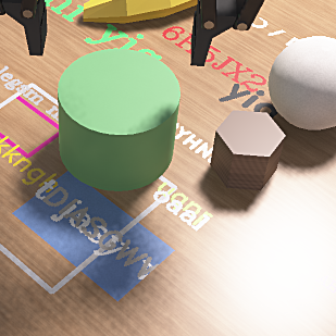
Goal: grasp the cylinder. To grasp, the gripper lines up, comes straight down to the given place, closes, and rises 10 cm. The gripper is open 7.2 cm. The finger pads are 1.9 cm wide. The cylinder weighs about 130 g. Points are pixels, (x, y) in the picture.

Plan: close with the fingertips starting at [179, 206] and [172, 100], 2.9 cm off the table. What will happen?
A finger hits the cylinder on the way in.
